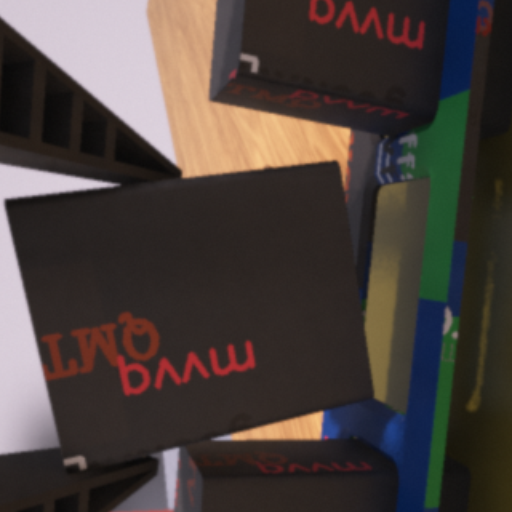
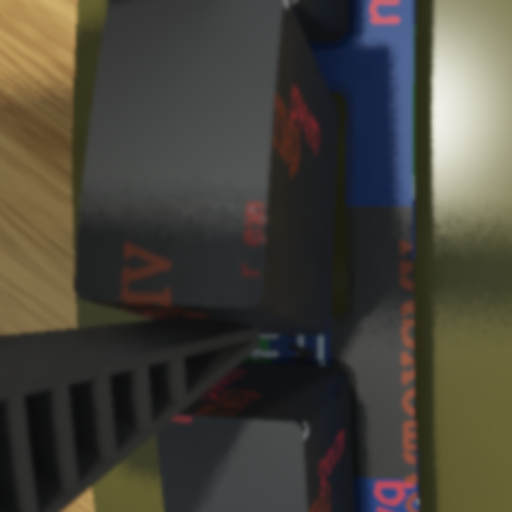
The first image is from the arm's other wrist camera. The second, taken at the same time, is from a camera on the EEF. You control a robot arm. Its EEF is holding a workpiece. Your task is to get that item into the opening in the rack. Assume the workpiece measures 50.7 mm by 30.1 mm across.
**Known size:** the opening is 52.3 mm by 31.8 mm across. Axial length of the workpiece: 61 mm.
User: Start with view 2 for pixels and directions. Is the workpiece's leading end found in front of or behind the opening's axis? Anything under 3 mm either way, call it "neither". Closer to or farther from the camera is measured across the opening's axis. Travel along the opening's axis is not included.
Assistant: neither
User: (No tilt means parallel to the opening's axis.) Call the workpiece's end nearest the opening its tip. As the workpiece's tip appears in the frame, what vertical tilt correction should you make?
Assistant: Tip tilted up
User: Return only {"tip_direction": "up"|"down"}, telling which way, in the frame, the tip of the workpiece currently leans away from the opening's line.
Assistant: {"tip_direction": "down"}
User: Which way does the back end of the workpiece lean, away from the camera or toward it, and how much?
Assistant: Toward the camera, 5.9 degrees.
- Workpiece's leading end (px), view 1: [335, 279]
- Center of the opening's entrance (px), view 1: [383, 292]
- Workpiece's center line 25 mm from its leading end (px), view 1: [225, 299]
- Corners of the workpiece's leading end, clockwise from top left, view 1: [300, 172], [339, 158], [375, 400], [332, 375]
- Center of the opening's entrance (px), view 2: [277, 205]
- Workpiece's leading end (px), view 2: [266, 216]
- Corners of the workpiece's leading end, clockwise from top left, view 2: [209, 104], [339, 104], [330, 336], [193, 331]
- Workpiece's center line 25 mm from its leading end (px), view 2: [236, 189]
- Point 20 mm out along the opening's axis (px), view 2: [251, 209]
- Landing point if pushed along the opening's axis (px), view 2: [280, 213]
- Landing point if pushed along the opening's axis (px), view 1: [382, 284]
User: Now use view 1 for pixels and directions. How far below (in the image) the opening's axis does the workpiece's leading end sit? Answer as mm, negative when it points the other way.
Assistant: -2
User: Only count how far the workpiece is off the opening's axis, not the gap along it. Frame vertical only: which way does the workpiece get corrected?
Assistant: Toward the bottom
